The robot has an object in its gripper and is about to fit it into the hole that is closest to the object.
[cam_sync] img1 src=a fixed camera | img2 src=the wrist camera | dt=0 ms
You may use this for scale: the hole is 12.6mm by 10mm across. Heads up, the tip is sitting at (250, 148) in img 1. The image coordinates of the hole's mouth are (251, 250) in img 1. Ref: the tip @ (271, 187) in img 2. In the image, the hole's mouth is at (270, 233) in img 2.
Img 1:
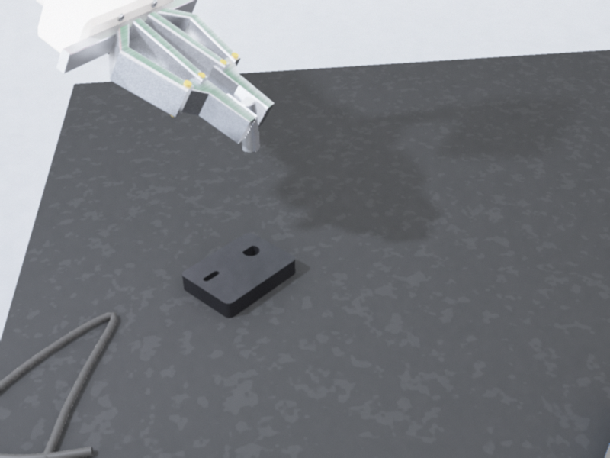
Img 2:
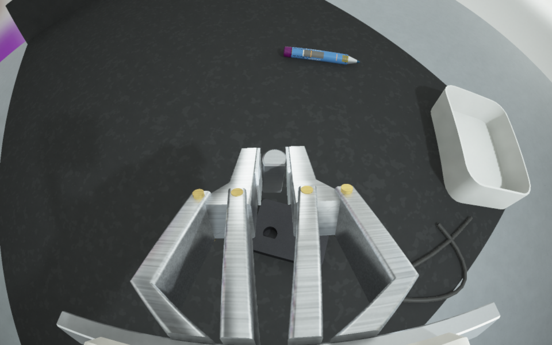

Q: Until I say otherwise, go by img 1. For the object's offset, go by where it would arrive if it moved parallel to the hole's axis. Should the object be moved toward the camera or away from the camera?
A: away from the camera
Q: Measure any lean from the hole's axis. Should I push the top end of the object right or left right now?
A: Right
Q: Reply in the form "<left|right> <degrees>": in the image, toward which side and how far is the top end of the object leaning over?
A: left 2
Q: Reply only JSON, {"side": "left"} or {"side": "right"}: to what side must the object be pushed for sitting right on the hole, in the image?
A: {"side": "left"}
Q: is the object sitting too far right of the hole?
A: yes
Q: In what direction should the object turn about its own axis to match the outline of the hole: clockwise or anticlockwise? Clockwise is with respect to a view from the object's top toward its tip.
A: Clockwise
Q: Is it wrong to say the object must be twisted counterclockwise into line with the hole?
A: Yes
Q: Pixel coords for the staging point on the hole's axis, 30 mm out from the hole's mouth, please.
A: (248, 216)
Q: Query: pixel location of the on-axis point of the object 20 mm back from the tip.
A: (248, 120)
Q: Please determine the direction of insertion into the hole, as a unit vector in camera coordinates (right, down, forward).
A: [0.01, 0.81, 0.58]
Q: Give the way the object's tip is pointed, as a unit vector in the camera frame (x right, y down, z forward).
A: [0.04, 0.80, 0.60]
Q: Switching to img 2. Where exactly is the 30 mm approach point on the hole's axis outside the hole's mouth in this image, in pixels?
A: (269, 223)
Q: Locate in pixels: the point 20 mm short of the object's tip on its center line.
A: (273, 172)
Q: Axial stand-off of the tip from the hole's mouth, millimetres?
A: 85 mm
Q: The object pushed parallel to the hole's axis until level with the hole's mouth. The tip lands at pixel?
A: (271, 227)
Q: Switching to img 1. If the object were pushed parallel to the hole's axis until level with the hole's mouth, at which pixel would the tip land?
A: (256, 253)
